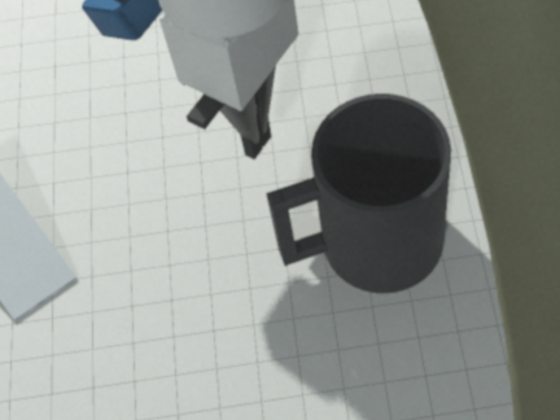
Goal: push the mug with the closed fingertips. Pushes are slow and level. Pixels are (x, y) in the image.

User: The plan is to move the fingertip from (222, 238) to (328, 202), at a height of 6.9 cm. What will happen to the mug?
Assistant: It slides along with almost no turn.
